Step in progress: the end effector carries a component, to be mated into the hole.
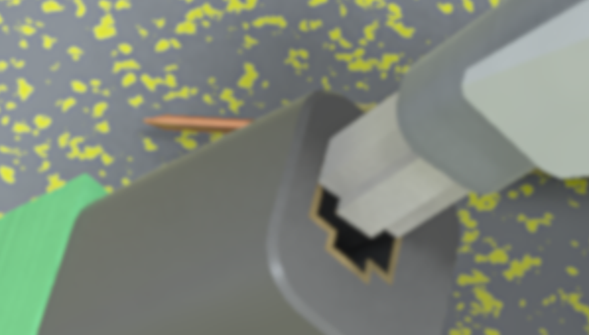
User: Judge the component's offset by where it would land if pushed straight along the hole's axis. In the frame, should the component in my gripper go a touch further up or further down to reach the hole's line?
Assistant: down
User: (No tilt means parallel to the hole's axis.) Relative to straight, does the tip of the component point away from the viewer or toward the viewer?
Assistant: away
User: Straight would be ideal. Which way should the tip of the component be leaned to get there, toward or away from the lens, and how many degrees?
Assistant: Toward the lens, 5.6°
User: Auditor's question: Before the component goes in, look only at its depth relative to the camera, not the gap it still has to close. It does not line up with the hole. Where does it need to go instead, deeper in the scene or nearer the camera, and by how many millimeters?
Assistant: Nearer the camera, 2 mm
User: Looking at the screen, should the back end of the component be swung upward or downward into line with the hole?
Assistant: downward
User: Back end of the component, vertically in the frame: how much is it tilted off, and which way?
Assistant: 7.3°, up
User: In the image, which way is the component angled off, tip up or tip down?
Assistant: Tip down
